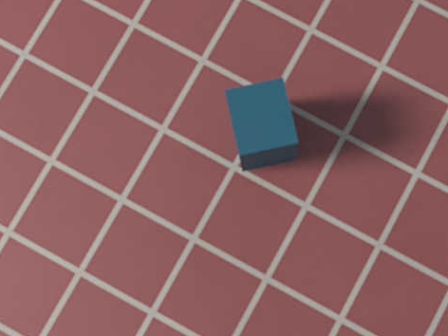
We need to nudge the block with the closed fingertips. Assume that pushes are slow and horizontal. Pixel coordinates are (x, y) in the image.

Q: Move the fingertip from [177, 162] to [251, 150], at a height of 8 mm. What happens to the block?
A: It slides, and turns counterclockwise by about 25° (seen from above).
